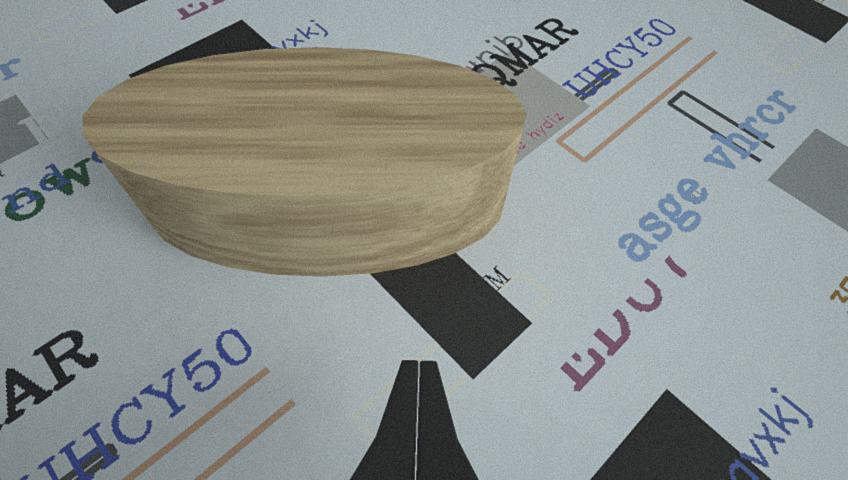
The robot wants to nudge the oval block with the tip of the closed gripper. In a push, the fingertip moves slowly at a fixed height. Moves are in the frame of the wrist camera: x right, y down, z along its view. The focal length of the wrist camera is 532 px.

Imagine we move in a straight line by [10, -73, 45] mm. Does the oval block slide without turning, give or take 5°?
No

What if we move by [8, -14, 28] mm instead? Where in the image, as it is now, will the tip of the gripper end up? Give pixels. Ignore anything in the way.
[450, 296]
